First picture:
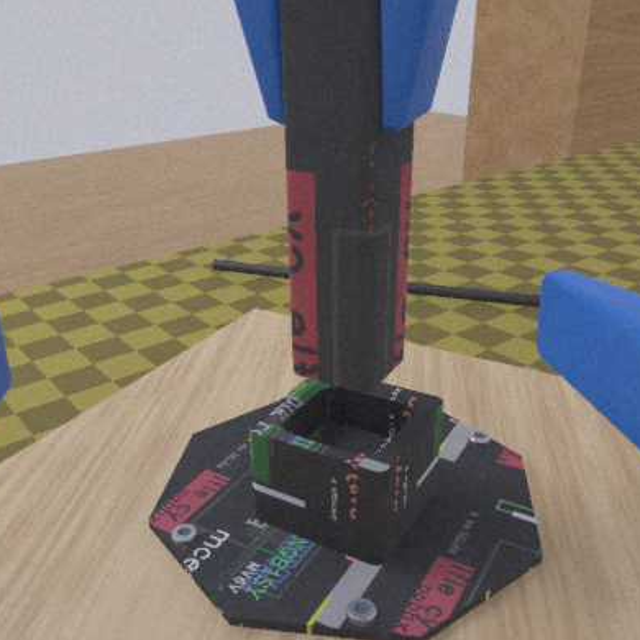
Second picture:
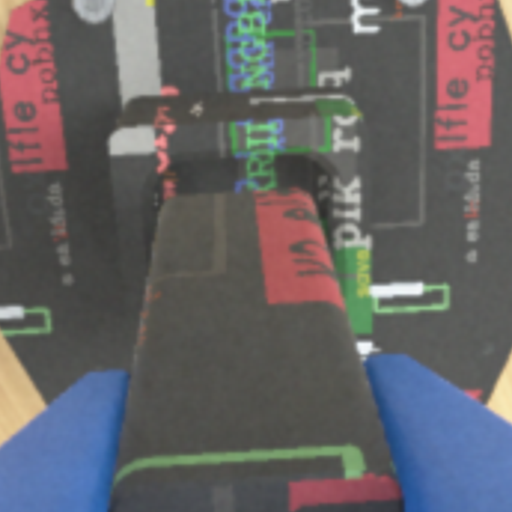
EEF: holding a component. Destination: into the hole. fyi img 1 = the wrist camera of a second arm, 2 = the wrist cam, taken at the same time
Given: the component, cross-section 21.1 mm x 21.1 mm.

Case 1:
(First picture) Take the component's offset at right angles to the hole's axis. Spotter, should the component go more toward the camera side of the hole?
No

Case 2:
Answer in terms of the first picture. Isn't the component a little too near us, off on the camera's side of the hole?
Yes
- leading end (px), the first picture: (348, 365)
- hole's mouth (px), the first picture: (348, 413)
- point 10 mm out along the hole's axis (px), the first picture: (348, 378)
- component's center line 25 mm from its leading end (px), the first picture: (349, 266)
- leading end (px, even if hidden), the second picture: (240, 268)
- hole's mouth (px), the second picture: (246, 250)
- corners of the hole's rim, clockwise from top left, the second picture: (147, 164), (333, 154), (337, 330), (164, 340)
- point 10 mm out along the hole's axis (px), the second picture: (247, 270)
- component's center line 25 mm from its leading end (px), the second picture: (244, 329)
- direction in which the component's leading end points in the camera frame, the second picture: [-0.05, -0.46, 0.89]
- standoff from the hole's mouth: 14.7 mm
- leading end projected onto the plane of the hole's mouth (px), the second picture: (238, 239)
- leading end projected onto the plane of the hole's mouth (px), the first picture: (348, 417)
